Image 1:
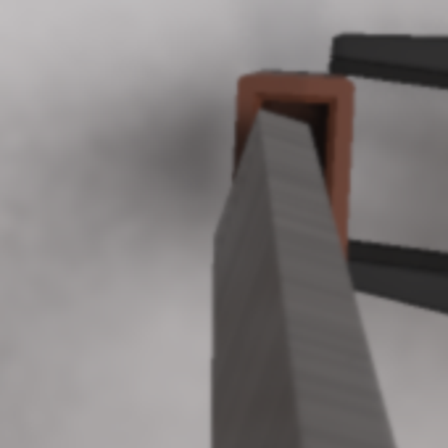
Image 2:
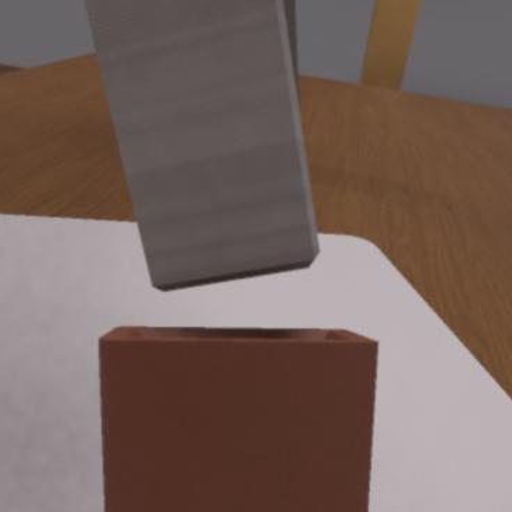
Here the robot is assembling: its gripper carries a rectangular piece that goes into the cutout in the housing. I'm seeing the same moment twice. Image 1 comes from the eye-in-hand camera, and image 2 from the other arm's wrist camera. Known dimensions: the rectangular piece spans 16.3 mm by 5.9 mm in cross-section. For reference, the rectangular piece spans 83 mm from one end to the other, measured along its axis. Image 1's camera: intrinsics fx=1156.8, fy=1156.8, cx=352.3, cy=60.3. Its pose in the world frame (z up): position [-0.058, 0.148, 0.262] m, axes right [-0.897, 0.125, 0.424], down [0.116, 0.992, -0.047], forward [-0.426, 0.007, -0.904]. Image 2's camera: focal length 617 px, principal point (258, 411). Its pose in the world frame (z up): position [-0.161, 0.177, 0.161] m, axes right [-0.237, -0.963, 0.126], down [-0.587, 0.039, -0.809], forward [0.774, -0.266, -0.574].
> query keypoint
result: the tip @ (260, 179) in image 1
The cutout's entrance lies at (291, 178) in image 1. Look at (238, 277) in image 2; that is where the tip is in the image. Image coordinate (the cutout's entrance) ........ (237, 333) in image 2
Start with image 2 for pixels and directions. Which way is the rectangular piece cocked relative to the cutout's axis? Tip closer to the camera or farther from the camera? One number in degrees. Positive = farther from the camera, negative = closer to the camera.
+6
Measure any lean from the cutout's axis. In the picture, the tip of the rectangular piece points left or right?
right
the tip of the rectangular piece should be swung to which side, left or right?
left
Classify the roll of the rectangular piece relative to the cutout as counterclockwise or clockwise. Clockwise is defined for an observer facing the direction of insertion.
Clockwise
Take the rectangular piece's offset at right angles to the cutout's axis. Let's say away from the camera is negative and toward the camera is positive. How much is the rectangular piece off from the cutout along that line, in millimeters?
-3.5 mm
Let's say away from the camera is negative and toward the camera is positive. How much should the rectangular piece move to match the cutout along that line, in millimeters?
+3.5 mm
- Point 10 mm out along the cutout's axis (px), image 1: (289, 188)
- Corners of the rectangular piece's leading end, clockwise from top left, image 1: (262, 115), (298, 127), (257, 242), (221, 231)
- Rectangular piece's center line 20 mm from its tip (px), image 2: (196, 56)
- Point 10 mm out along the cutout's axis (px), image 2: (238, 226)
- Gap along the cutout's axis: 5.4 mm
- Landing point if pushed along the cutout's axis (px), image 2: (238, 330)
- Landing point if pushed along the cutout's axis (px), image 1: (262, 174)
